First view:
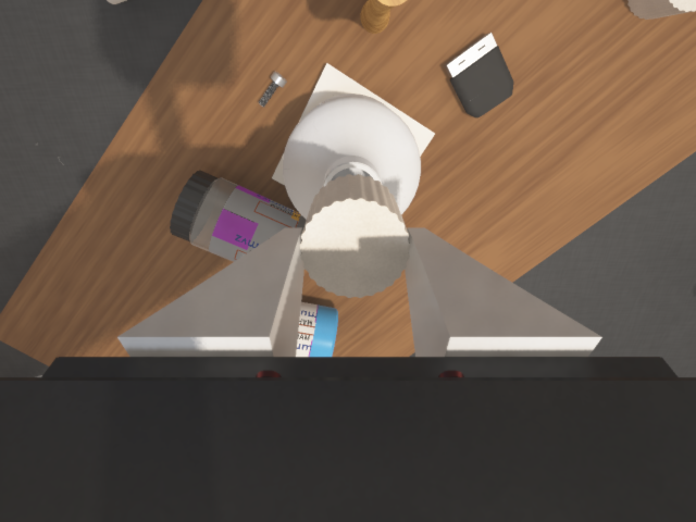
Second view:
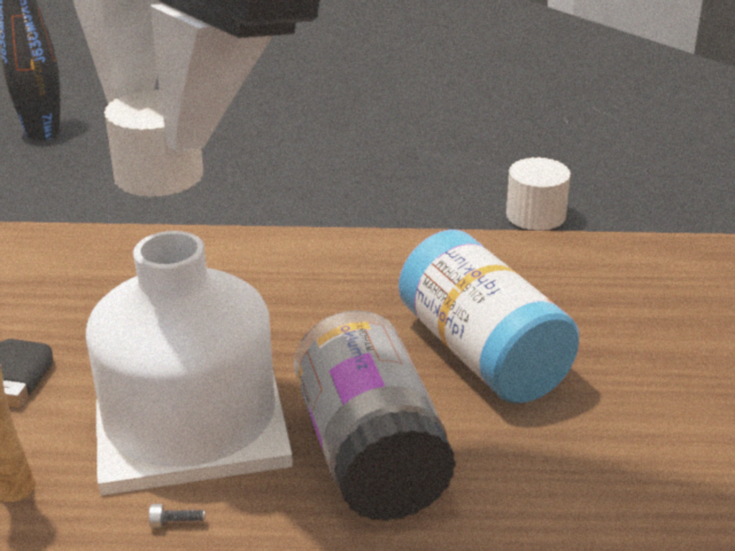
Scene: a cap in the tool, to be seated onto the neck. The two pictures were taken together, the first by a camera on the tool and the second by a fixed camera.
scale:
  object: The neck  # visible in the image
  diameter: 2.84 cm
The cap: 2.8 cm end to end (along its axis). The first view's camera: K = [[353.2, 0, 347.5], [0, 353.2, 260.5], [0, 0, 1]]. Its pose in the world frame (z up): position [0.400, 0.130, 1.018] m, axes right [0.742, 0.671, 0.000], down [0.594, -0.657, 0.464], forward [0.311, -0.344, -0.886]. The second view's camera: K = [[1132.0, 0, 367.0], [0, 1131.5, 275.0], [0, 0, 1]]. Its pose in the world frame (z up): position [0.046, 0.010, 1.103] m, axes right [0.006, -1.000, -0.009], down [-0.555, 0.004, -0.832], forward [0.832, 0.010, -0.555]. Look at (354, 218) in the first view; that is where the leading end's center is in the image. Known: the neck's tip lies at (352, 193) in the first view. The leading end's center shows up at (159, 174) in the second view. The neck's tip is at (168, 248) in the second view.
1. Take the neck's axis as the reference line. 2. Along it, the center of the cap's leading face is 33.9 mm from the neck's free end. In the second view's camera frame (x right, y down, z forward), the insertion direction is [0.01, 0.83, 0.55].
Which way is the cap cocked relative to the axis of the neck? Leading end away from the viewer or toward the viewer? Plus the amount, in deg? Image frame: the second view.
0°
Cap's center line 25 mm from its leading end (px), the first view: (354, 247)
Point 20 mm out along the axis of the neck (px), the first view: (352, 207)
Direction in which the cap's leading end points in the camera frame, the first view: [0.01, -0.46, 0.89]
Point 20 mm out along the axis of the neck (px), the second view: (163, 205)
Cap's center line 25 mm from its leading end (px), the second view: (151, 116)
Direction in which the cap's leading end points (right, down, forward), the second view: [0.01, 0.83, 0.56]
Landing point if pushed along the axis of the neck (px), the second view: (168, 248)
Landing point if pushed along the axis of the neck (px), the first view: (353, 192)
